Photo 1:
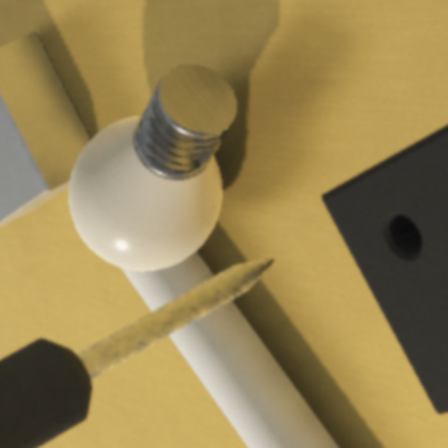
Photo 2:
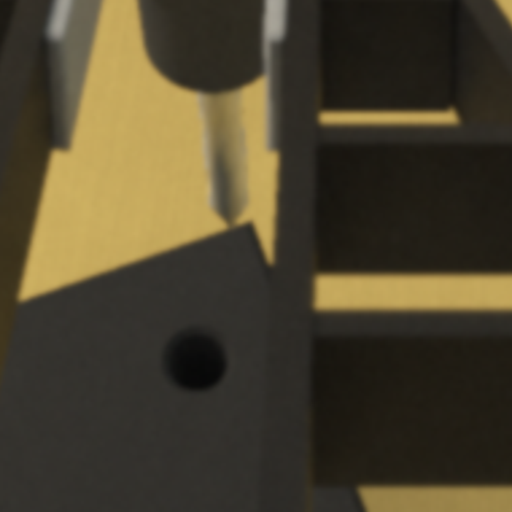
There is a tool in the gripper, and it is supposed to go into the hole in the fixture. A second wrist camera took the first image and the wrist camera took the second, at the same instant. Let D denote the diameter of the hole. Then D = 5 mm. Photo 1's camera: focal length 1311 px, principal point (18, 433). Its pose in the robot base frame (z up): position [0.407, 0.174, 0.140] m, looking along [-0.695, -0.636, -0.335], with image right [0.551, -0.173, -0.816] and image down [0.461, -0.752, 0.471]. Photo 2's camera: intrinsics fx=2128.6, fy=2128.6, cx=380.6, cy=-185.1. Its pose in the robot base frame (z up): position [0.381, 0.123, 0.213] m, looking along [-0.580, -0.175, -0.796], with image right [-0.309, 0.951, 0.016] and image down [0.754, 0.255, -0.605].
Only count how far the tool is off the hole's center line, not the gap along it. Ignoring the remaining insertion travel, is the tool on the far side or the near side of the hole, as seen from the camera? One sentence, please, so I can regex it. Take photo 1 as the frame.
It is on the far side.
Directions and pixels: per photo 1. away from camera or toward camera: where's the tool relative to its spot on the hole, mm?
away from camera, 3.5 mm
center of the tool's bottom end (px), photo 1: (273, 259)
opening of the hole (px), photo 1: (402, 236)
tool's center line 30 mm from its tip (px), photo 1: (56, 382)
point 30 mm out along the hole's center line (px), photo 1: (197, 356)
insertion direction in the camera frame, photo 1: [0.82, -0.47, 0.34]
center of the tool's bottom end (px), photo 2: (231, 226)
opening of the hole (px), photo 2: (197, 359)
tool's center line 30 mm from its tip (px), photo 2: (214, 27)
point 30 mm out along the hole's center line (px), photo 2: (176, 191)
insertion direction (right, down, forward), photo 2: [-0.02, 0.61, 0.80]
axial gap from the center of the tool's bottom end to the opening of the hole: 13.9 mm
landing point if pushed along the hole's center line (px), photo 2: (238, 300)
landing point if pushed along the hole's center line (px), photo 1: (363, 208)
